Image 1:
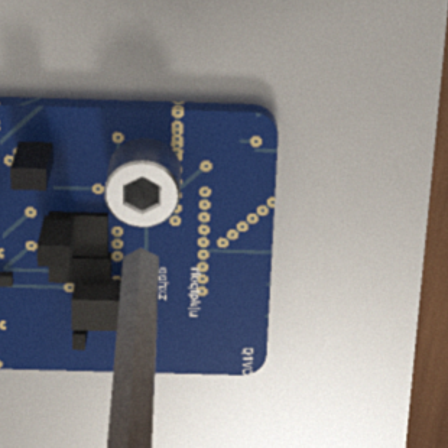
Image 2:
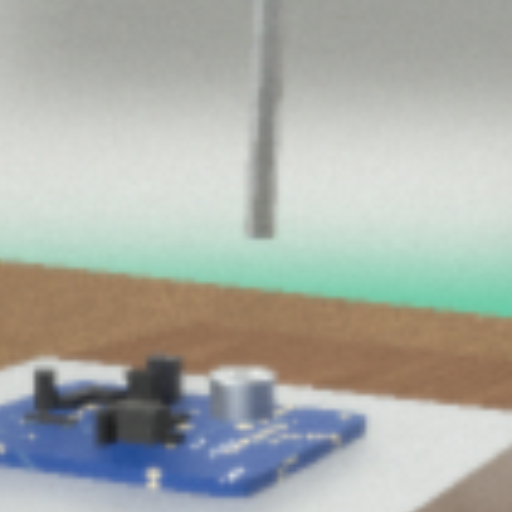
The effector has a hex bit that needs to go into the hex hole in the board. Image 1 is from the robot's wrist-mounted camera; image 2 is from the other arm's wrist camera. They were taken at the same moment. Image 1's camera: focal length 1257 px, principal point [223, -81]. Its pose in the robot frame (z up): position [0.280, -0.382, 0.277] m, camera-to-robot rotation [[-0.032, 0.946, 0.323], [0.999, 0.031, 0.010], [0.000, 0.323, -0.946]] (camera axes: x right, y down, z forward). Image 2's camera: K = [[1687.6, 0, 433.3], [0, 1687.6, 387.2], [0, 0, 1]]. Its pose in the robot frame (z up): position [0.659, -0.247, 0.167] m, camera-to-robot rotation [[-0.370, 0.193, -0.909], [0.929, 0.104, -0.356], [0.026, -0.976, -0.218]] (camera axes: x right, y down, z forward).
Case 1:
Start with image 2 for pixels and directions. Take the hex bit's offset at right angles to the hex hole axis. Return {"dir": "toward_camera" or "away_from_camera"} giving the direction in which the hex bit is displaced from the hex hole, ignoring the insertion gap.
{"dir": "away_from_camera"}
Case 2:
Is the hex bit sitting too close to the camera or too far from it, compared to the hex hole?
Too far
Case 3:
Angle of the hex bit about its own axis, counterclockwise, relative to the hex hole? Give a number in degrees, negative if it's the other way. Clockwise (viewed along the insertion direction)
2
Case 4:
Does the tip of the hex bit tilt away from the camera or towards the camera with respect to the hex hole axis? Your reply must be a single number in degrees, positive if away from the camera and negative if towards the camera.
-1
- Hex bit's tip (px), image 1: [141, 264]
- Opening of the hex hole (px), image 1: [142, 195]
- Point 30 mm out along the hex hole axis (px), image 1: [128, 310]
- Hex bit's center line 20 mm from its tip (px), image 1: [135, 351]
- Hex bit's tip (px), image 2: [259, 237]
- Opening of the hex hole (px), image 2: [242, 373]
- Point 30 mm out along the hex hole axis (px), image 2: [242, 211]
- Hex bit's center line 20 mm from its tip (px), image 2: [264, 127]
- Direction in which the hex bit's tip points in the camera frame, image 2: [-0.07, 0.98, 0.19]
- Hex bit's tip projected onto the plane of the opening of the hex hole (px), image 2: [259, 370]
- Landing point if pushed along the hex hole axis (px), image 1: [150, 173]
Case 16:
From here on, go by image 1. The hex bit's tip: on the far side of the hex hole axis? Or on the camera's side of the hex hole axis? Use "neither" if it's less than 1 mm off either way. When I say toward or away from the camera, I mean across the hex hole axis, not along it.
Camera's side
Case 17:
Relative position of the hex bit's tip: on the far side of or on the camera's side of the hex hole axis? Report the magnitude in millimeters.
4.2 mm to the camera's side
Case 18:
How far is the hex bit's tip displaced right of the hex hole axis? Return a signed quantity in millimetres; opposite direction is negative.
1.0
